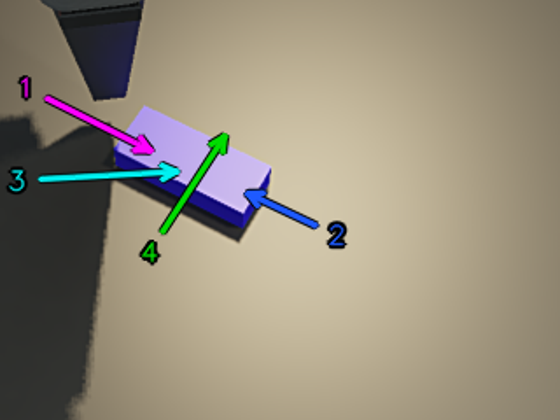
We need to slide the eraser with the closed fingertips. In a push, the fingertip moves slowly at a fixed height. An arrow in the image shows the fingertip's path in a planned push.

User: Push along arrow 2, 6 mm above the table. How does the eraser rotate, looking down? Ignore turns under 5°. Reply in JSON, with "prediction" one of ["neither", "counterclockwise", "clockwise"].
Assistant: {"prediction": "neither"}
